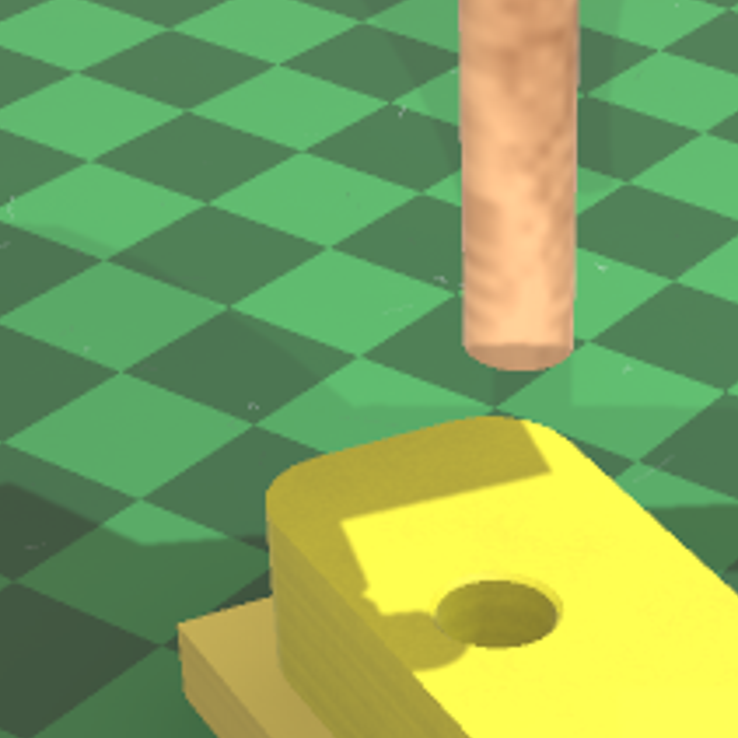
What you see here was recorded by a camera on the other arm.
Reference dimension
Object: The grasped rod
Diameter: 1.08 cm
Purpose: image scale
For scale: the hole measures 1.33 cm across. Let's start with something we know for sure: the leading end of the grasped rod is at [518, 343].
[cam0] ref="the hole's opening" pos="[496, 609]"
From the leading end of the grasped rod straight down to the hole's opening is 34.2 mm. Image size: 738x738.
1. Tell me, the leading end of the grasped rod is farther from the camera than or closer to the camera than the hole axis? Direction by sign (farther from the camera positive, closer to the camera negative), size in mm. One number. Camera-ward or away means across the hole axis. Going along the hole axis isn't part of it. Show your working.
Tip at [518, 343], hole at [496, 609]
Gap along the axis ≈ 34.2 mm
Pushed straight in, it lands at [518, 630]
Its miss has a component of 20.7 px closer to the camera
Scale that way ≈ 5.31 px/mm
Offset = 20.7 / 5.31 = 3.9 mm
So: -3.9

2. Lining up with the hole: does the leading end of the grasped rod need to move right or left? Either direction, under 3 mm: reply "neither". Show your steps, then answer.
Tip at [518, 343], hole at [496, 609]
Gap along the axis ≈ 34.2 mm
Pushed straight in, it lands at [518, 630]
Its miss has a component of 22.2 px right
Scale that way ≈ 9.28 px/mm
Offset = 22.2 / 9.28 = 2.4 mm
So: neither

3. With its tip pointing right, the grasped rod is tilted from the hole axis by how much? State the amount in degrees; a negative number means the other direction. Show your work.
Tip at [518, 343]
30 mm back along its center line: [518, 44]
If it were straight, that would be at [518, 44]
The difference has a component of 0.0 px left
At about 11.08 px/mm, that's 0.0 / 11.08 = 0.0 mm
Its tail end leans asin(0.0 / 30) = 0° that way
So: 0

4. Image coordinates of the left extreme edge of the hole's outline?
[435, 608]

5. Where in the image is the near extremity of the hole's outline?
[496, 644]

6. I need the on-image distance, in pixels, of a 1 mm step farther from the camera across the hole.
5.3

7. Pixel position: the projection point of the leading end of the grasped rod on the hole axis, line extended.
[494, 323]

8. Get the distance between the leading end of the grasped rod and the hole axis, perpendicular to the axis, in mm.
4.6 mm

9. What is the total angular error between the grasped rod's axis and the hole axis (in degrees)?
0 degrees
